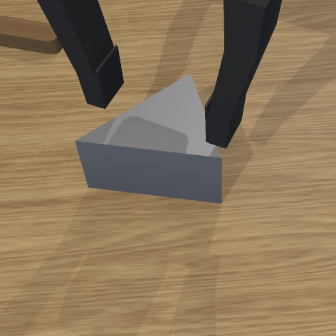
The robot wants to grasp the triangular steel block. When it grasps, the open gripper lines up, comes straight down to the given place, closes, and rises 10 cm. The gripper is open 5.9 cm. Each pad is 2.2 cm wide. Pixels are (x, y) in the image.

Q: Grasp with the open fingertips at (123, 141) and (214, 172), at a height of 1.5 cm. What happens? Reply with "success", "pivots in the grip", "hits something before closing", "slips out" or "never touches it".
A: hits something before closing
